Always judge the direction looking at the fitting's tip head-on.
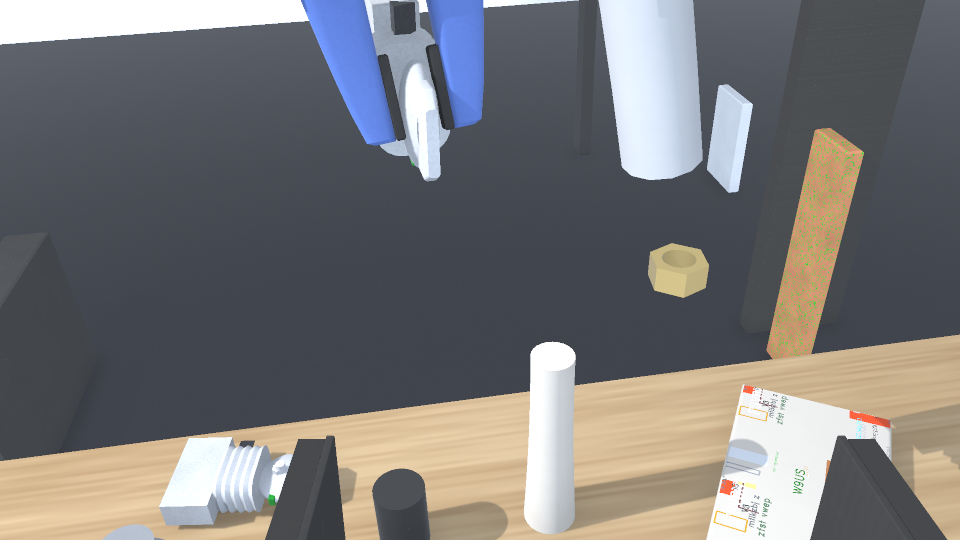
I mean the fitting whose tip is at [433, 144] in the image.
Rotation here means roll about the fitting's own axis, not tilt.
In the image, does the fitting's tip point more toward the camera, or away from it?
toward
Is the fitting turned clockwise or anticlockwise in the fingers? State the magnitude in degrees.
clockwise, 7°
